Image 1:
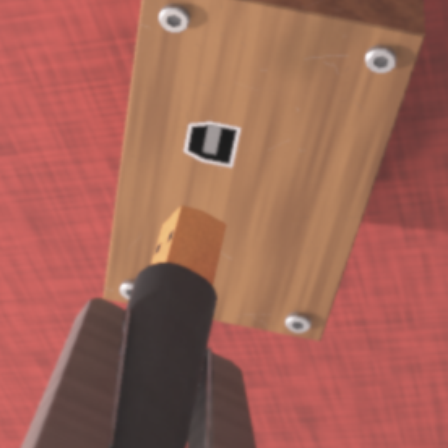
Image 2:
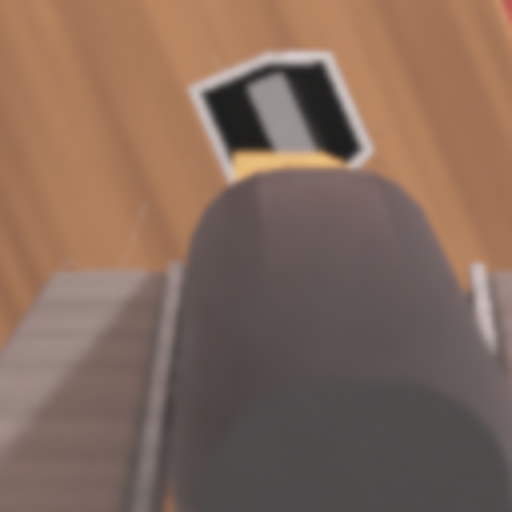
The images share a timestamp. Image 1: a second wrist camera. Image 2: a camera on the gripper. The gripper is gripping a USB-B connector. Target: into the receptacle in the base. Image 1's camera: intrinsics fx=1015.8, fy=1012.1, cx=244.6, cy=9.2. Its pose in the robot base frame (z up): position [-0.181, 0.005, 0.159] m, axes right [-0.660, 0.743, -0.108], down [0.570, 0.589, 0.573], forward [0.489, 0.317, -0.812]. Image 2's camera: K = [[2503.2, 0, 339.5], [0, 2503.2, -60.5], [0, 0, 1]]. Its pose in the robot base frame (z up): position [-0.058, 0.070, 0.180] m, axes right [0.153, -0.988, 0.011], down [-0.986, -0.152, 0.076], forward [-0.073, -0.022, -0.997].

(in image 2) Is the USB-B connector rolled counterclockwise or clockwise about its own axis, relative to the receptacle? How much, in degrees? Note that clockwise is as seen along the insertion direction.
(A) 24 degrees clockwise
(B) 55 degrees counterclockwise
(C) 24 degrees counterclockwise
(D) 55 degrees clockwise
A

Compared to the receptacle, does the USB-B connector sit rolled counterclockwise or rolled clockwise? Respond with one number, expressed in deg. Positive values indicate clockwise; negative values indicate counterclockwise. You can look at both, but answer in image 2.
24

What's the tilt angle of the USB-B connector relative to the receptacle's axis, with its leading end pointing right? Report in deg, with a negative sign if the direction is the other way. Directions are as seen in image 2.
-2

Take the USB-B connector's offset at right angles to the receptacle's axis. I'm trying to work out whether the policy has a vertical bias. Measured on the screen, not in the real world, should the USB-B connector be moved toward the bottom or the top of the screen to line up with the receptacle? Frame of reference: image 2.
Top

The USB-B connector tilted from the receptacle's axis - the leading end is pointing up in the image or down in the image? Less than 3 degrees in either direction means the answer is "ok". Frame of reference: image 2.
ok
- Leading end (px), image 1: (192, 225)
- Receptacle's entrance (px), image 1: (211, 142)
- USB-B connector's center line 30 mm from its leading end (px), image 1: (147, 400)
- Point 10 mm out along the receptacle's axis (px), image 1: (203, 185)
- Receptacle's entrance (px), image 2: (285, 130)
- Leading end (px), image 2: (305, 230)
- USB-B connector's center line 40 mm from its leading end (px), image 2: (341, 424)
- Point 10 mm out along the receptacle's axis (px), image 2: (283, 157)
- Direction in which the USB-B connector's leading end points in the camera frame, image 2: [-0.05, -0.06, 1.00]
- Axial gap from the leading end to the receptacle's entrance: 20.9 mm
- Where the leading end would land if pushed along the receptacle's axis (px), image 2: (306, 163)
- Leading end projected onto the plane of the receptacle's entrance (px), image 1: (211, 132)
